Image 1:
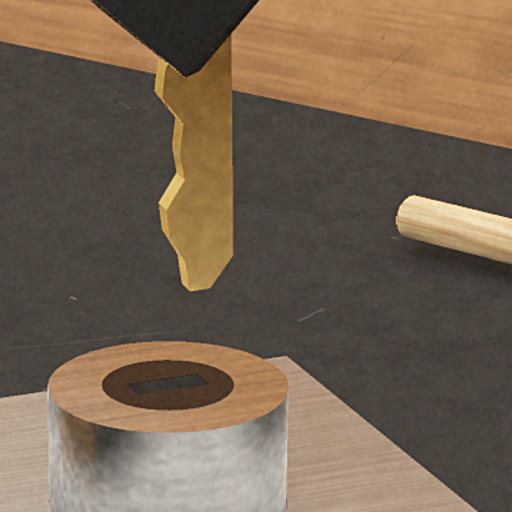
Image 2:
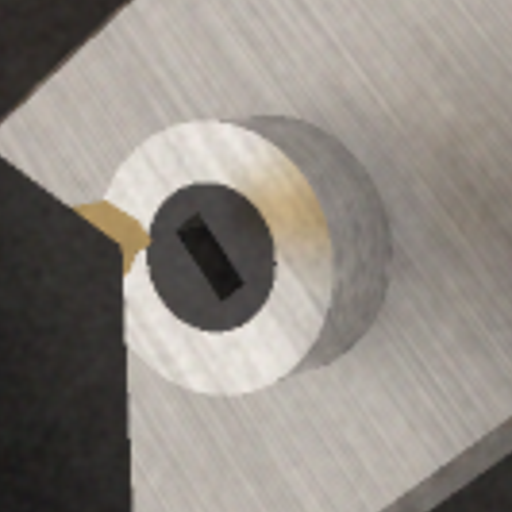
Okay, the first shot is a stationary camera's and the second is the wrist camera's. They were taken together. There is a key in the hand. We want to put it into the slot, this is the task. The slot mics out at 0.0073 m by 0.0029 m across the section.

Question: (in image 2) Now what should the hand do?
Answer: Tilt the key's rear end 2° away from the camera, pivoting on its tip. Roll it 3° counterclockwise, as seen from its rear end. Move the key 2.6 mm down in the image and 0.9 mm toward the camera. Then slide it straight in.
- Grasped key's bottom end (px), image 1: (195, 285)
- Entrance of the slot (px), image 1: (167, 384)
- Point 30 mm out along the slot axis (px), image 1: (167, 79)
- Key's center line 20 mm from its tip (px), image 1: (192, 81)
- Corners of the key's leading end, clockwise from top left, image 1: (181, 283), (201, 280), (209, 288), (189, 291)
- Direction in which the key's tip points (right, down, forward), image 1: [0.05, 0.91, 0.41]
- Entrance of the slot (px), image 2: (209, 256)
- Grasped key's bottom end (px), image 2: (136, 239)
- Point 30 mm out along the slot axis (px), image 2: (8, 301)
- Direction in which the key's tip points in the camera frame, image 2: [0.51, 0.08, 0.85]
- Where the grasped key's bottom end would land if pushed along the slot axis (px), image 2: (194, 228)
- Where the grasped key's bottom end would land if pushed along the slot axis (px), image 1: (195, 381)
